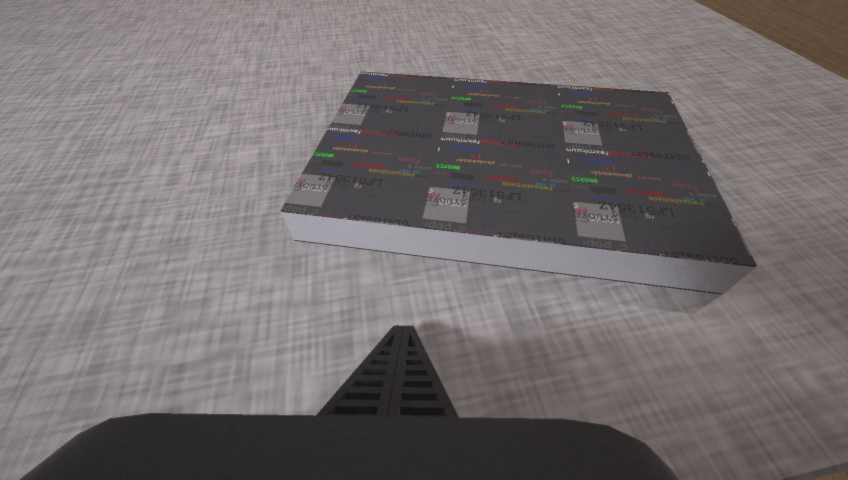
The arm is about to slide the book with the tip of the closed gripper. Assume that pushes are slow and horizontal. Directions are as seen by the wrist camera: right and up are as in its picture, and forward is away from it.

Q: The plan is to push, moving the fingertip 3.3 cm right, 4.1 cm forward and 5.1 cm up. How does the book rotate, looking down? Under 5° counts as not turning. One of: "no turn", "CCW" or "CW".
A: no turn

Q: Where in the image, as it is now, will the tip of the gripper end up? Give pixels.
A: (477, 204)

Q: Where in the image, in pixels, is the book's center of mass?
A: (501, 158)

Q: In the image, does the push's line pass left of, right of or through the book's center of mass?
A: Through it
